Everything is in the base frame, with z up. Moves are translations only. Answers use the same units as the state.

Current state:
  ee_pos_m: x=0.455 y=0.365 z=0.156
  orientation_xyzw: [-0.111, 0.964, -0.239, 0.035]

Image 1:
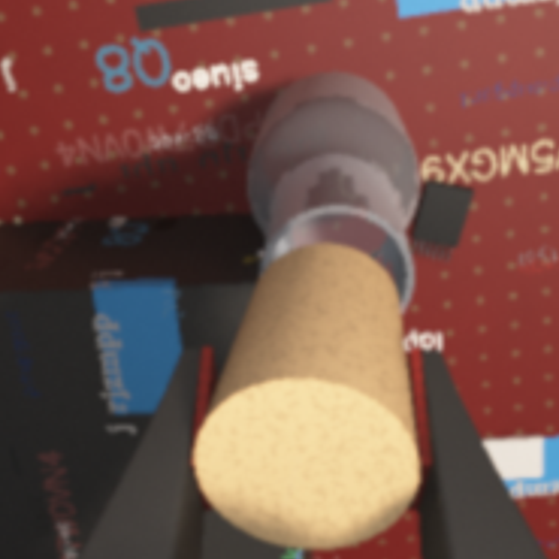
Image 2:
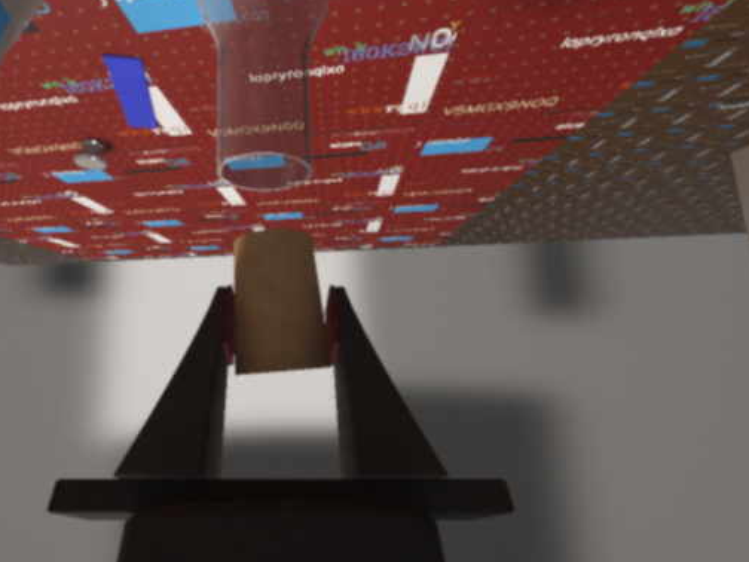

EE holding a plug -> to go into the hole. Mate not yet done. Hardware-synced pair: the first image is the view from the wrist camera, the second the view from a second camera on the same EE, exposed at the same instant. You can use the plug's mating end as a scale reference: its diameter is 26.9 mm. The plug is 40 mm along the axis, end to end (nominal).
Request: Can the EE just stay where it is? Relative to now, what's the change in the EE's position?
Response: x=0.000 y=0.000 z=0.000
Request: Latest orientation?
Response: [-0.111, 0.964, -0.239, 0.035]
